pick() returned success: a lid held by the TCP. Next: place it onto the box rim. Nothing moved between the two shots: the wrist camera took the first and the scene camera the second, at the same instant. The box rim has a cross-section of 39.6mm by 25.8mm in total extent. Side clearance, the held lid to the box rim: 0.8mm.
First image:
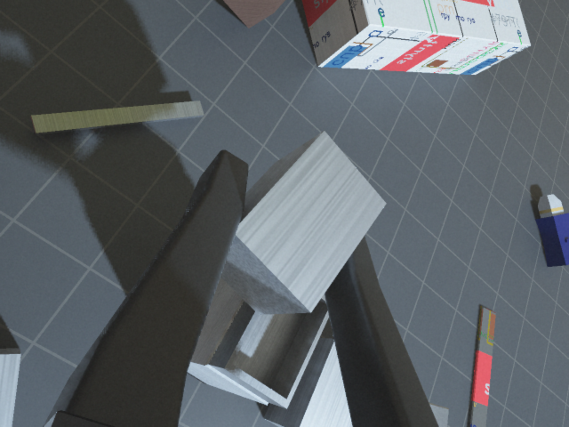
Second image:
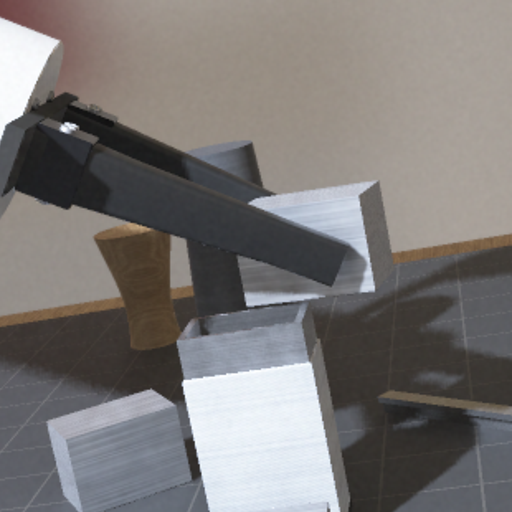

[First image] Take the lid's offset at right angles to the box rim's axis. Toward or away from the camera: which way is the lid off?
Toward the camera
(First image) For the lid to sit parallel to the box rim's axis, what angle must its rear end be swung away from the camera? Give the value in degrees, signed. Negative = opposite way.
+1.3
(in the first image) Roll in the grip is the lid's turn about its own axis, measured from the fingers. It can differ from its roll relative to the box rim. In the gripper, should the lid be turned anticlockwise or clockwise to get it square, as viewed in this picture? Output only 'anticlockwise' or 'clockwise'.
anticlockwise
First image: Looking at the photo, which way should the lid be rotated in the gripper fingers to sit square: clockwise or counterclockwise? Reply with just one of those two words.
counterclockwise
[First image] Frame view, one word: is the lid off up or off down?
up
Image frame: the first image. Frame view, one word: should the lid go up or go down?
down
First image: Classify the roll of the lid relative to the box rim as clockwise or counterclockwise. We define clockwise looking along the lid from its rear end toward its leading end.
Clockwise
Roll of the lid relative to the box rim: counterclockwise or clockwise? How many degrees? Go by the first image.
Clockwise, 9.5°
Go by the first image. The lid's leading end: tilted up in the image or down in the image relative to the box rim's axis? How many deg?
Down, 1.1°
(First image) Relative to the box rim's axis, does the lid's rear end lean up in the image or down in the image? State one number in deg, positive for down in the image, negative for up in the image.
-1.1
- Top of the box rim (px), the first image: [285, 332]
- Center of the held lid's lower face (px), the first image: [266, 234]
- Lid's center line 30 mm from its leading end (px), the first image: [316, 216]
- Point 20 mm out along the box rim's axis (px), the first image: [320, 334]
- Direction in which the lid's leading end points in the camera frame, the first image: [-0.49, 0.21, 0.85]
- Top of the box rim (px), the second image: [244, 320]
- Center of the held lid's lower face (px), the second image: [321, 288]
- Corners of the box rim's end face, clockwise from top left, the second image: [191, 318], [309, 300], [301, 322], [176, 341]
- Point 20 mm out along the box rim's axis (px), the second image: [232, 259]
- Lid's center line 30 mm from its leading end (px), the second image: [305, 199]
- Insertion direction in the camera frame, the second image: [0.19, 0.96, 0.20]
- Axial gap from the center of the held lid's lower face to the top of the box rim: 1 mm
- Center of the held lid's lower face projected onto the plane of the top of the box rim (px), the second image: [322, 291]
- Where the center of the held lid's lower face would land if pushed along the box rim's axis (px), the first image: [265, 235]
